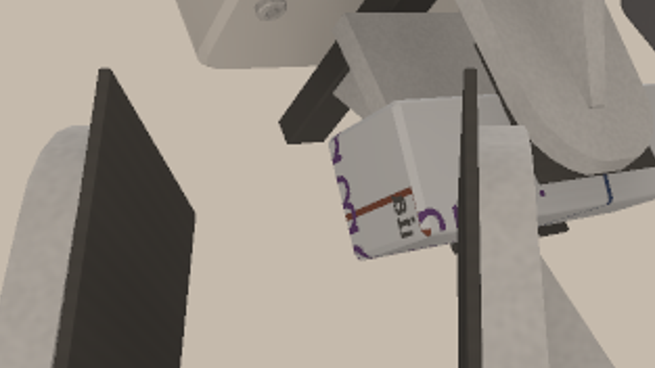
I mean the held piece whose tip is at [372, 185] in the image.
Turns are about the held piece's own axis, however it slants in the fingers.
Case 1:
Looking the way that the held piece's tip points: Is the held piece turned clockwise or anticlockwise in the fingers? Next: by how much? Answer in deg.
anticlockwise, 14.8°

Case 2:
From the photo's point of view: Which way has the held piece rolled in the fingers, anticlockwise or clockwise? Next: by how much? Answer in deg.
clockwise, 14.8°

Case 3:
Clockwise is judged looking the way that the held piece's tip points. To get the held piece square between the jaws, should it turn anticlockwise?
no

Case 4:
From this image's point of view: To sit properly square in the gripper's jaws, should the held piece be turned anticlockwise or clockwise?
anticlockwise
